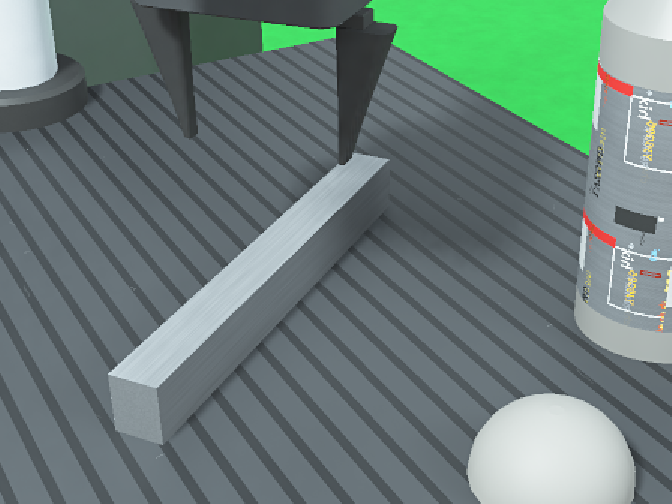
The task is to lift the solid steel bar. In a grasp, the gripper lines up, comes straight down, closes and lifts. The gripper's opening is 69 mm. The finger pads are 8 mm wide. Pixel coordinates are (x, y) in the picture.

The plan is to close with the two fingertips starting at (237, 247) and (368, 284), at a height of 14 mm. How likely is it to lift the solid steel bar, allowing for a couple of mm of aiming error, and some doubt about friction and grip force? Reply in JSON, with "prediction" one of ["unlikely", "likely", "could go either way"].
{"prediction": "could go either way"}
